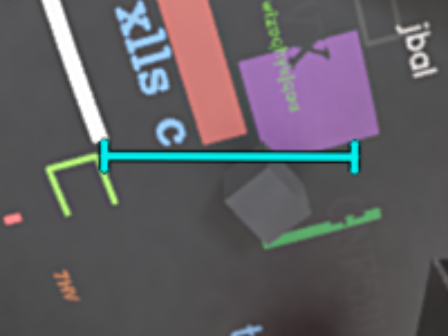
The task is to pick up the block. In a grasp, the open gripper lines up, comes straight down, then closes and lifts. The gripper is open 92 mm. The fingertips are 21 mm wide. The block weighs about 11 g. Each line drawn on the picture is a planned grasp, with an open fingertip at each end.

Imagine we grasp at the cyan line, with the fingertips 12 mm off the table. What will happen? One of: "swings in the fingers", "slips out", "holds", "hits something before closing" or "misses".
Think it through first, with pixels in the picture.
Open fingertips: (104, 155) and (354, 157)
Way in: clear.
The fingers overlap it by 13 mm from their tips.
They meet a corner or a slope.
That's too steep for friction to hold.
Answer: slips out
